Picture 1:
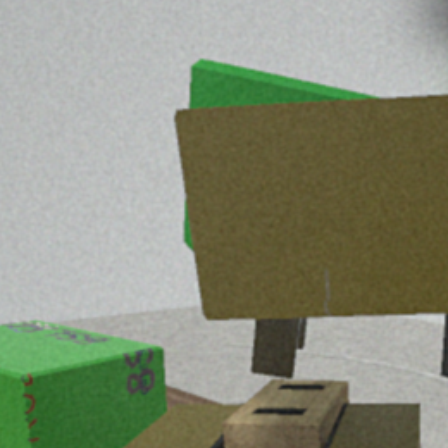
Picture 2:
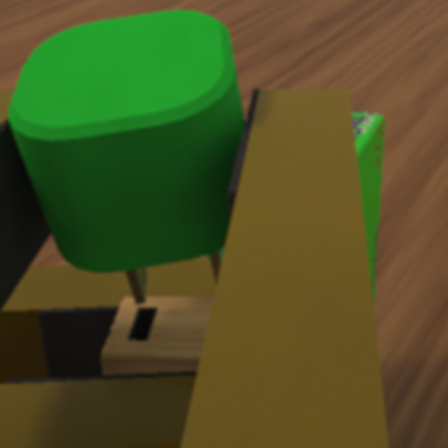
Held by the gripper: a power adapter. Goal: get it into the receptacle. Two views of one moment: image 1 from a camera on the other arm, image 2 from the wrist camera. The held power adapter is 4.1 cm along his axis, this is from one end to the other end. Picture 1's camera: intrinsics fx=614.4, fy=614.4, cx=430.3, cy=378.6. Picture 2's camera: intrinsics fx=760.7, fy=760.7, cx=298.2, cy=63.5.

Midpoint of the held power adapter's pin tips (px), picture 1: [279, 360]
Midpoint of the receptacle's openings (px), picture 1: [291, 398]
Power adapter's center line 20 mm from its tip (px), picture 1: [292, 238]
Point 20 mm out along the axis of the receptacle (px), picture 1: [283, 277]
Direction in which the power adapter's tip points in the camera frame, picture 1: [-0.20, 0.91, 0.38]
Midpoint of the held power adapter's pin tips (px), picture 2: [182, 283]
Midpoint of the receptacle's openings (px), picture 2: [182, 323]
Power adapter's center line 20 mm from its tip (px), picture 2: [156, 187]
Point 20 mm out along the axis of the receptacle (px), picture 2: [174, 214]
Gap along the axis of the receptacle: 6.5 mm
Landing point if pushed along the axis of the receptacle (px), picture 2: [184, 317]
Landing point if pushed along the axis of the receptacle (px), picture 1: [282, 398]
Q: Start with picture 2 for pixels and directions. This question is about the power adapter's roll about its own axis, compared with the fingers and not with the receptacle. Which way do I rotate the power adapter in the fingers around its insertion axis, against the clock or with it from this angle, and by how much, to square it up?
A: With the clock, 8.8°
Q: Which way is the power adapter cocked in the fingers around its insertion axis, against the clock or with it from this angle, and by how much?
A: Against the clock, 8.8°
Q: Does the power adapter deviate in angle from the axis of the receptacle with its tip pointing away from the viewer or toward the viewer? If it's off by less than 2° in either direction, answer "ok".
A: Away
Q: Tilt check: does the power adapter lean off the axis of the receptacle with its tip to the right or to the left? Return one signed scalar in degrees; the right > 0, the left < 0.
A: 7.6
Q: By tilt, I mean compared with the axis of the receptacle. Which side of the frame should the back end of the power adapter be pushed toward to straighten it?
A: Right
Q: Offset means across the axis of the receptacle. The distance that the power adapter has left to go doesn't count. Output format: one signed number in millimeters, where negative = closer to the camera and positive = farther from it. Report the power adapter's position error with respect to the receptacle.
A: 1.6
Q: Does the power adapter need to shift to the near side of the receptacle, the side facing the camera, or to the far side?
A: near
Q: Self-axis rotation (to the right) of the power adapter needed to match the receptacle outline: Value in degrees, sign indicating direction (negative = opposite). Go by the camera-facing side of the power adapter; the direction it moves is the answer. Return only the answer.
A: -8.2
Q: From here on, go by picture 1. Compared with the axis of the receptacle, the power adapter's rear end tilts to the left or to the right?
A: Right
